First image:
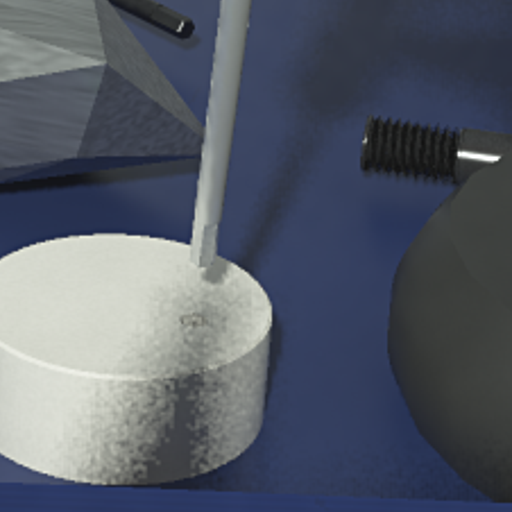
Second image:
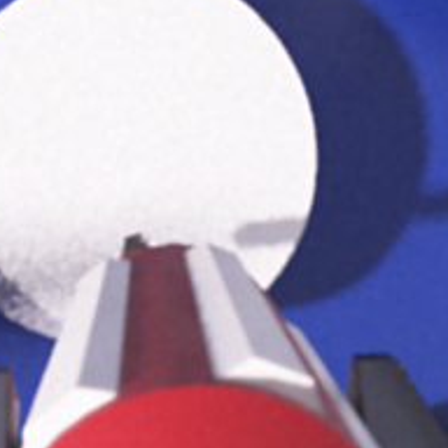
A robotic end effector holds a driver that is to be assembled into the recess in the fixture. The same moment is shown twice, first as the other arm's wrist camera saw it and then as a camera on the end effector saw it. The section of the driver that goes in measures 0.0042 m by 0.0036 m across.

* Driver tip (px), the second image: x=163, y=251
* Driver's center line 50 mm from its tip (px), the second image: x=168, y=298
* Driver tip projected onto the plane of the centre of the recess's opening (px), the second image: x=132, y=256
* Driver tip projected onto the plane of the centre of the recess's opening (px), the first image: x=197, y=323

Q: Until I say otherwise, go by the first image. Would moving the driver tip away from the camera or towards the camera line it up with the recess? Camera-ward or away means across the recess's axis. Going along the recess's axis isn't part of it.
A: Away

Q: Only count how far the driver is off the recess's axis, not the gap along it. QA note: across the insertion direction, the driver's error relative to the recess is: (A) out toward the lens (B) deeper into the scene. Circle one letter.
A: A
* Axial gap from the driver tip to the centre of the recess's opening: 11.2 mm

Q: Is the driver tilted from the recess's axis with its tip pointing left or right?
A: Left

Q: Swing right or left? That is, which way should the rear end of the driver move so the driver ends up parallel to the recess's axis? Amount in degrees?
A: Left, 2 deg

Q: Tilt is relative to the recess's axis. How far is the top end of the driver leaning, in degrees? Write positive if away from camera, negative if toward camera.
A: -21°

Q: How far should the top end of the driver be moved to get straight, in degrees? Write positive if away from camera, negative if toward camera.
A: +21°
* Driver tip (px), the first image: x=202, y=259
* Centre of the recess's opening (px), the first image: x=193, y=320
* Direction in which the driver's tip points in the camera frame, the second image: [-0.05, -0.10, 0.99]
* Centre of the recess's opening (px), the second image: x=138, y=249
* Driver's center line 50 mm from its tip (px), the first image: x=234, y=20

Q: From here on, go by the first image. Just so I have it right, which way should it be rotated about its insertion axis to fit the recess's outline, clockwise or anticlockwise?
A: Anticlockwise

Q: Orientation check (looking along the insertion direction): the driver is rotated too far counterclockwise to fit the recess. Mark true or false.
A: False

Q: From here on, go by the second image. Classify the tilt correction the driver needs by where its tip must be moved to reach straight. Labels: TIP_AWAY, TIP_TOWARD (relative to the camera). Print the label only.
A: TIP_TOWARD
